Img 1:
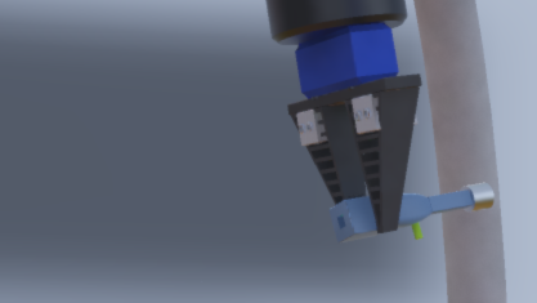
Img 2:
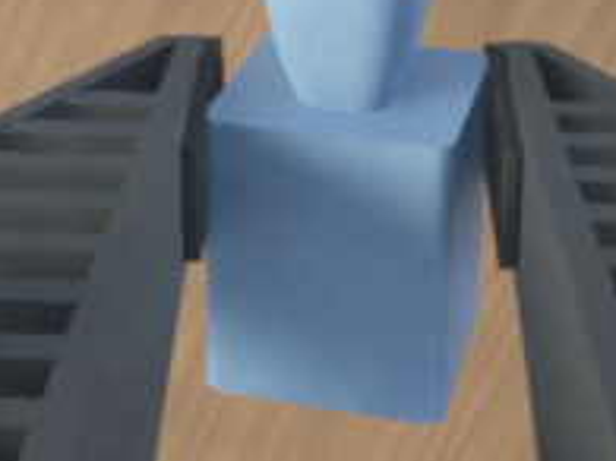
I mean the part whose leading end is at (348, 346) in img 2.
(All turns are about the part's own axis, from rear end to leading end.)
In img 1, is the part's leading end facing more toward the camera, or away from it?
toward

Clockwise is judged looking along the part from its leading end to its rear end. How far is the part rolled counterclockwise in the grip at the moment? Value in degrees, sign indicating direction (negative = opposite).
13

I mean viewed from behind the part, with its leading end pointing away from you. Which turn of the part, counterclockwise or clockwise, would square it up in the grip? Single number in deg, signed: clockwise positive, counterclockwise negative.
-13
